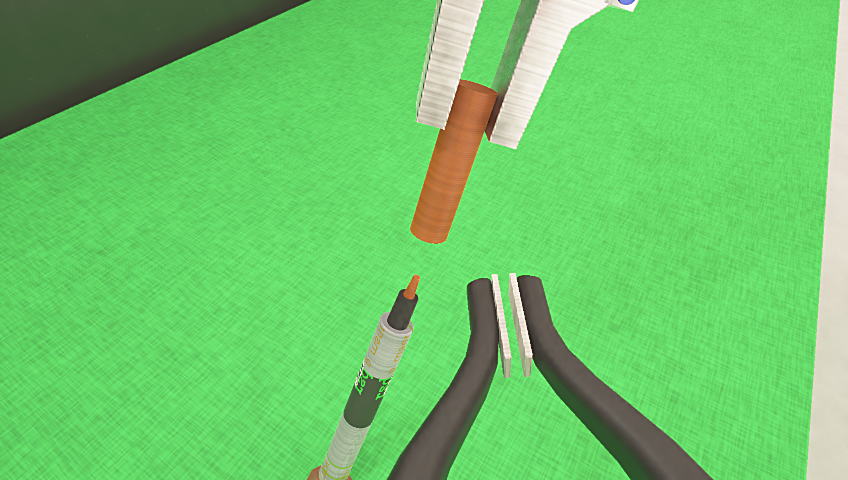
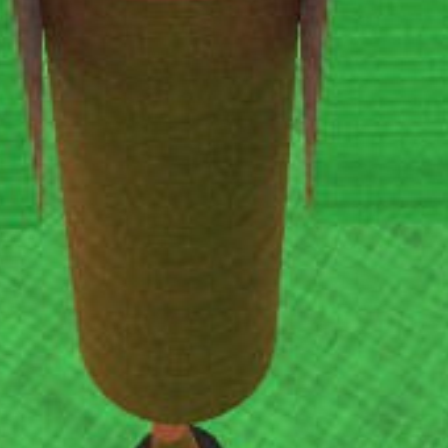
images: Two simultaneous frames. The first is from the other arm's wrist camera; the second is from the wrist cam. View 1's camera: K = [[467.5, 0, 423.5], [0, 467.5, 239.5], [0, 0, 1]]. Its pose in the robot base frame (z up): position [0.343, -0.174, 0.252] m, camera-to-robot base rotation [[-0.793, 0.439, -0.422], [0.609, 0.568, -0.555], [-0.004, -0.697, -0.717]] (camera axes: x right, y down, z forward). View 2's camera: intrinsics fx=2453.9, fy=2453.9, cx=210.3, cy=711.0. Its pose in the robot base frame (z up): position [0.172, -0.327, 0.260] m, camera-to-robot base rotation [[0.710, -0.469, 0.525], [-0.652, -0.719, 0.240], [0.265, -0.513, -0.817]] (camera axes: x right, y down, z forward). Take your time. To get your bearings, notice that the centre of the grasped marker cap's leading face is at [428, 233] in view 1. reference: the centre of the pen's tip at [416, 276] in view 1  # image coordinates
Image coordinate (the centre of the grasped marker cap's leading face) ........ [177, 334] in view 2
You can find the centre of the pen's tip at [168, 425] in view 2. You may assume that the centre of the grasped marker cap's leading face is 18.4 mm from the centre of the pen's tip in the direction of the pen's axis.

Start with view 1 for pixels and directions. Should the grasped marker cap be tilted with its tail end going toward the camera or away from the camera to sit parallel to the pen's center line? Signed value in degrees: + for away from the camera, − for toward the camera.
+1
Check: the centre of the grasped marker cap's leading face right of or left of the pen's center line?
Left
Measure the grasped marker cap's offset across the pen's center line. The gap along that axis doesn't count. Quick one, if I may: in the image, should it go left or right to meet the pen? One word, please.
right
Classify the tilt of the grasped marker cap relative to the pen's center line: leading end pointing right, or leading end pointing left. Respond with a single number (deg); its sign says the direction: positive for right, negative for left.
+4
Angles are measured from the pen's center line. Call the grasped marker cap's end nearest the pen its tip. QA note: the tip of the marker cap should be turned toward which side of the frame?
Left
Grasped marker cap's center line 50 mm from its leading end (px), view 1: [473, 95]
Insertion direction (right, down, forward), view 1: [-0.34, 0.82, 0.47]
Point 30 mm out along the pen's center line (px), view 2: [130, 251]
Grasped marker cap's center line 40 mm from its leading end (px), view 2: [171, 18]
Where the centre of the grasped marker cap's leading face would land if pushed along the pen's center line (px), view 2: [196, 433]
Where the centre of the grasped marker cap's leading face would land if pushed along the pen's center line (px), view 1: [411, 274]
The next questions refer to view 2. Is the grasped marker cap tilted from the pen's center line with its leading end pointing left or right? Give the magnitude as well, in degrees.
Left, 4°
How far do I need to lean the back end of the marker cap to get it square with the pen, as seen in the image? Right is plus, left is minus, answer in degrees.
-4°
